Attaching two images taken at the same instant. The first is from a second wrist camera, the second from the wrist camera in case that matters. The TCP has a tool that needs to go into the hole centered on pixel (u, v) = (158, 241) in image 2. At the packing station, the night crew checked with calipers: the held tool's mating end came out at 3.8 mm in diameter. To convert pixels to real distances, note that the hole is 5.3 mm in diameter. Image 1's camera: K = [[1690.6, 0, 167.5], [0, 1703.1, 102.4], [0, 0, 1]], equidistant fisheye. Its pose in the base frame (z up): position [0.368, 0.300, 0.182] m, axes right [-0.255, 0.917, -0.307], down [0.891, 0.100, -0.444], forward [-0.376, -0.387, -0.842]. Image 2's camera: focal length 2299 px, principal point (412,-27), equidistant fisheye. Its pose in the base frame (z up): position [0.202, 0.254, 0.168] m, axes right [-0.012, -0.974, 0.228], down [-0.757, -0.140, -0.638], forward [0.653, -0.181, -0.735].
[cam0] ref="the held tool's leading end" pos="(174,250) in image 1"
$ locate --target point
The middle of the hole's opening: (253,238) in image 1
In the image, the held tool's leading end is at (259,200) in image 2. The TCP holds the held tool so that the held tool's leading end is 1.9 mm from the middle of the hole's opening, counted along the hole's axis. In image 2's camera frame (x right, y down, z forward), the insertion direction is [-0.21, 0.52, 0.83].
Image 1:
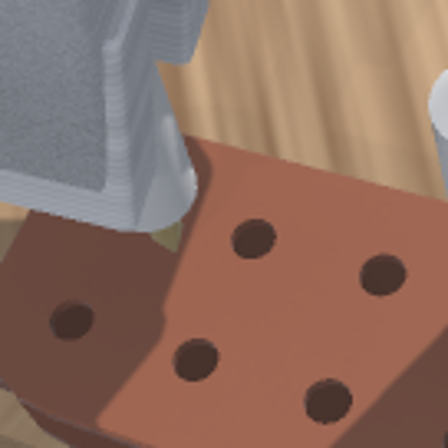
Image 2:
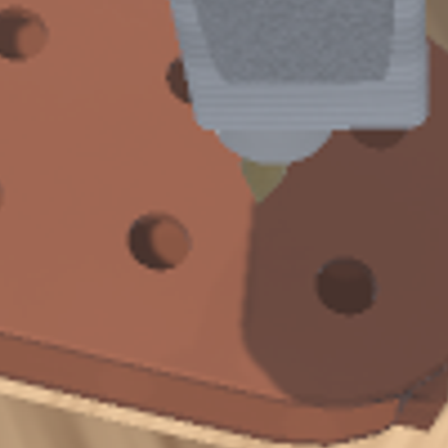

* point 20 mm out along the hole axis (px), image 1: (213,140)
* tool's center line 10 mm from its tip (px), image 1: (158,209)
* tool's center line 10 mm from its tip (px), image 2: (267,138)
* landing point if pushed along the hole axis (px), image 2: (255,210)
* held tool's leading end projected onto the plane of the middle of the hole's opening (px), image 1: (178,258)

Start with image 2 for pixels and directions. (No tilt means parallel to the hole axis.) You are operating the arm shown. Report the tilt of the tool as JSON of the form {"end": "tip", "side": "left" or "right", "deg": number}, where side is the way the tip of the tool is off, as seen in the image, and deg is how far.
{"end": "tip", "side": "right", "deg": 5}

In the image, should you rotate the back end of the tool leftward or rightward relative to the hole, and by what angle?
Rightward, 5°

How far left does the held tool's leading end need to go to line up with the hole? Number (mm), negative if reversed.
+7

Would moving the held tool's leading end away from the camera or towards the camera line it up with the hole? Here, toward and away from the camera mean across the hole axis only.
towards
